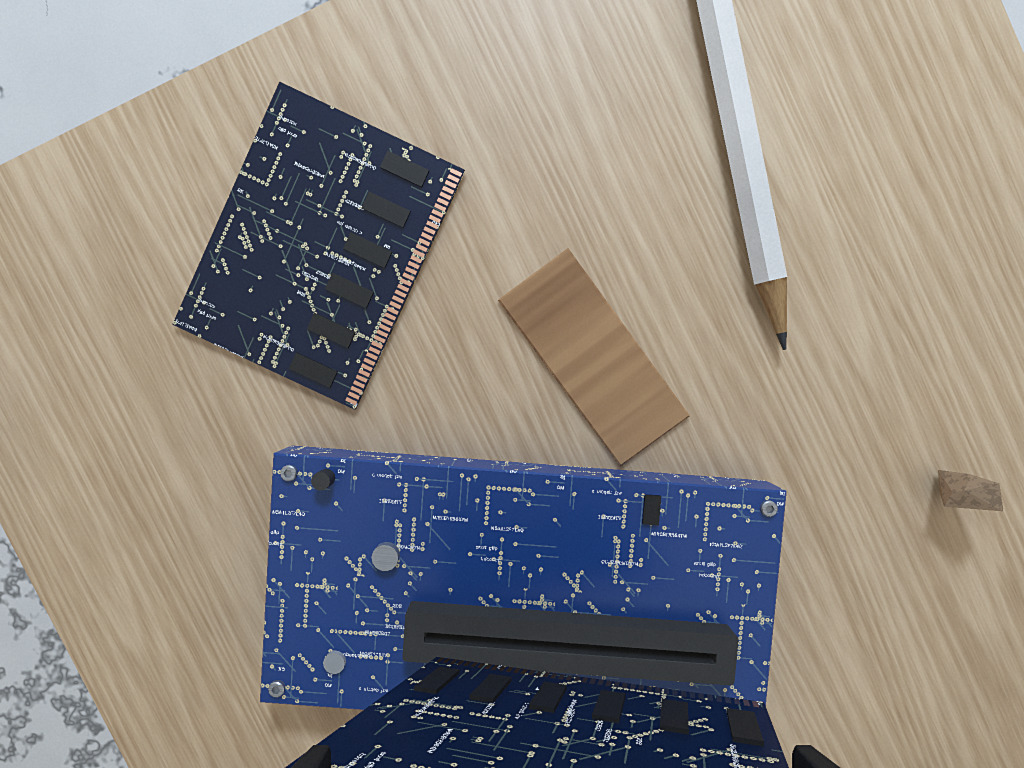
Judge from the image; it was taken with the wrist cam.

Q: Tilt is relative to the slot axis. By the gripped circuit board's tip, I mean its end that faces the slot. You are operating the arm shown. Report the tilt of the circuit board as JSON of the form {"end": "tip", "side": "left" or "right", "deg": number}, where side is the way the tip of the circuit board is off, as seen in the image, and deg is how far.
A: {"end": "tip", "side": "right", "deg": 13.6}
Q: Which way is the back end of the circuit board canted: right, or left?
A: It's canted left.
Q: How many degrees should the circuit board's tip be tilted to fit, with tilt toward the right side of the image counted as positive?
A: -13.6°
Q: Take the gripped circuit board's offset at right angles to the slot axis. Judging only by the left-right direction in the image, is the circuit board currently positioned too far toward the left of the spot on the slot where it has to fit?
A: No
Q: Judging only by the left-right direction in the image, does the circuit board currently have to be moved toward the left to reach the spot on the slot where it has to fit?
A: Yes
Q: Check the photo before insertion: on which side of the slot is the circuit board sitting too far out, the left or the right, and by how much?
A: The right, 2 mm
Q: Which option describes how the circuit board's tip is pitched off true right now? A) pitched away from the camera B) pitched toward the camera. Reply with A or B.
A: A
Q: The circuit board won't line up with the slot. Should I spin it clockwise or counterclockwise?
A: Spin it 4.2° clockwise.
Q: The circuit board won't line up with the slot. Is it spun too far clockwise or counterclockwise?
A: It's spun 4.2° too far counterclockwise.
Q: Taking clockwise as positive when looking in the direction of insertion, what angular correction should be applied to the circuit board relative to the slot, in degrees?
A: 4.2°
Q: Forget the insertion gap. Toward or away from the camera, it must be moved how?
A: Away from the camera
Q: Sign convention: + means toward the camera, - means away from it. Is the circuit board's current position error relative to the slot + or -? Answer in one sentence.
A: The error is +.
